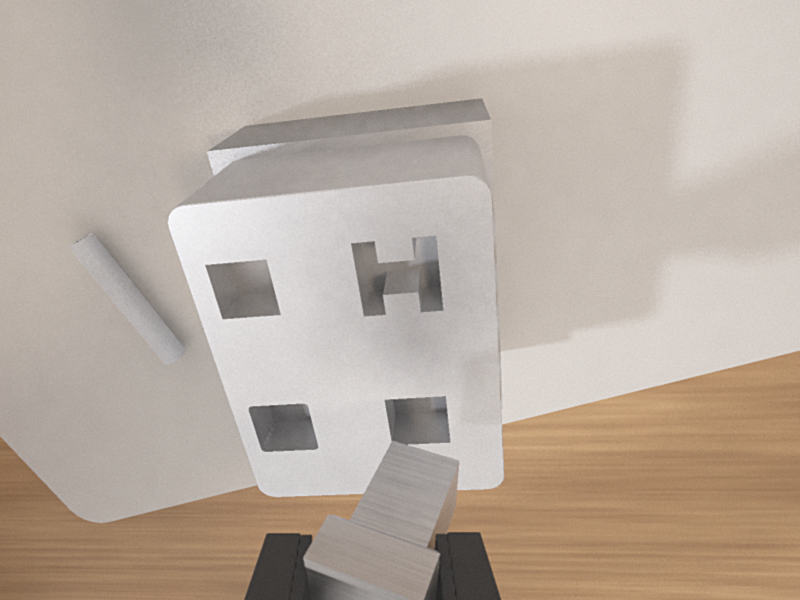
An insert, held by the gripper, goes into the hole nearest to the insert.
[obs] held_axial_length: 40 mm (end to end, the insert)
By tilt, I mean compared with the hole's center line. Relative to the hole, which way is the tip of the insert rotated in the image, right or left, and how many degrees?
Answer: Right, 18 degrees
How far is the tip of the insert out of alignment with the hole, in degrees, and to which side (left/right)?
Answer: 18 degrees, right
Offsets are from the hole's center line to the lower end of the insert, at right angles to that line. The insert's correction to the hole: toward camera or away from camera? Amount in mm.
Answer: Away from camera, 3.7 mm.
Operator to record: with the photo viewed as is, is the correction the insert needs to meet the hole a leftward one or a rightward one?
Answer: Leftward
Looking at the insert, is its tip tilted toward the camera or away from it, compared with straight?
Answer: toward
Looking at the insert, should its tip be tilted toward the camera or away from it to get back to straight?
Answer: away
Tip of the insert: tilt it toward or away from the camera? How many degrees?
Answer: Away, 3°
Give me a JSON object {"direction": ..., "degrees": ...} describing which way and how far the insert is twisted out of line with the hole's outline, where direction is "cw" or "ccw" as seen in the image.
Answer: {"direction": "cw", "degrees": 8}
